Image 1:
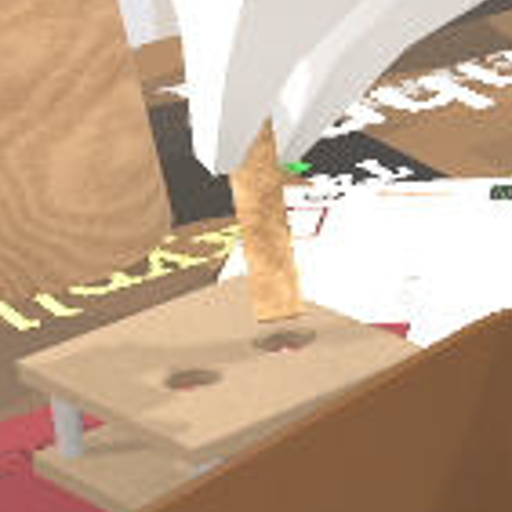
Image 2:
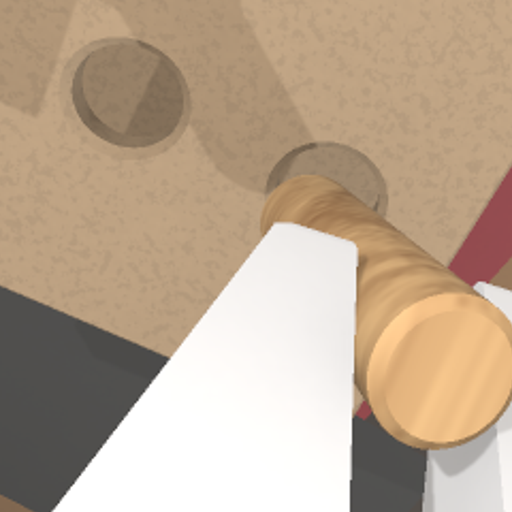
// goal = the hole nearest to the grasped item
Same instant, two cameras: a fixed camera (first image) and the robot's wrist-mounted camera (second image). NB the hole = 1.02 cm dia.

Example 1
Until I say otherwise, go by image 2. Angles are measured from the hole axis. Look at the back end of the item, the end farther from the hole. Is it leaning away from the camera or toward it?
Toward it
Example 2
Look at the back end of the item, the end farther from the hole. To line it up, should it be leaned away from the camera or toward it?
Away
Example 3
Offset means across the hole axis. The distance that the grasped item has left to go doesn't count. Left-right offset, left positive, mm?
1.3 mm
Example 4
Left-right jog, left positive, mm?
-1.3 mm
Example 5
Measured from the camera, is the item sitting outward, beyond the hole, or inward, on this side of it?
Outward
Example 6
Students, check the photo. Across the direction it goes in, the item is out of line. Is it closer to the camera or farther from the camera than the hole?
Farther
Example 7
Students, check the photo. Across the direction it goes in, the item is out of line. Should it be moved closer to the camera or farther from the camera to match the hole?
Closer
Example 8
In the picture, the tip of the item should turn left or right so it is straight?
right
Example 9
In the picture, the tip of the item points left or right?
left
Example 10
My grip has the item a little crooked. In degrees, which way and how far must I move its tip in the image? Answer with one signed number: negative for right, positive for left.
-14°
